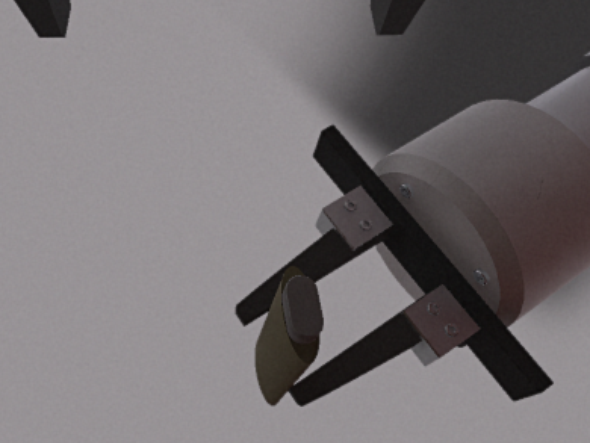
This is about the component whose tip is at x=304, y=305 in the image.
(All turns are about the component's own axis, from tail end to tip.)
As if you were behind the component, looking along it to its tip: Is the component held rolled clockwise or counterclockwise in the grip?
counterclockwise
